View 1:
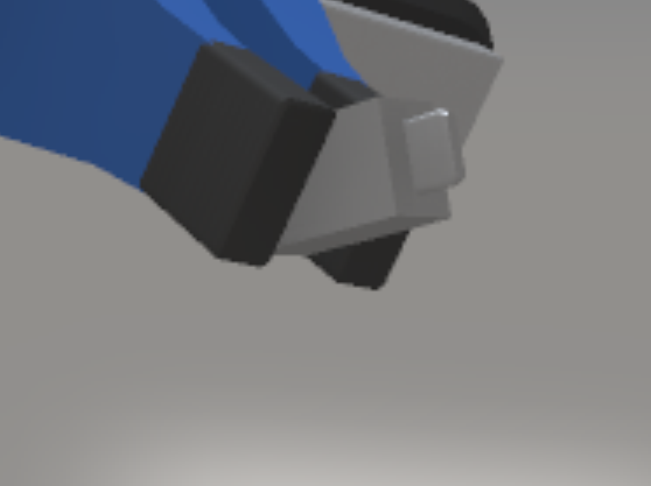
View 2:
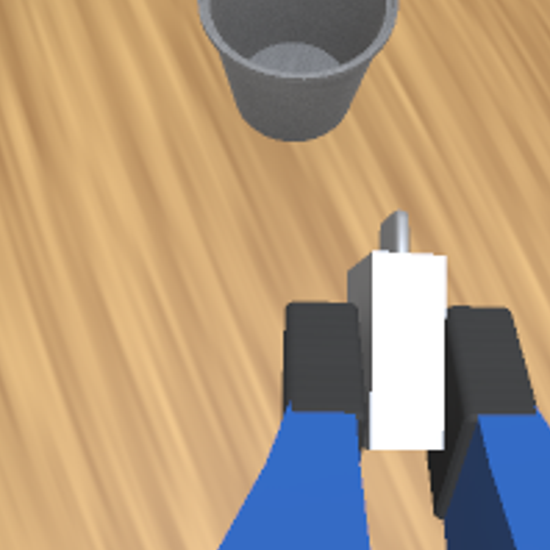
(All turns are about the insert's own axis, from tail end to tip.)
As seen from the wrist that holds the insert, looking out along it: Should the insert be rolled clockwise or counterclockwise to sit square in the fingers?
counterclockwise

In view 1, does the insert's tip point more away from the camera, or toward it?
toward
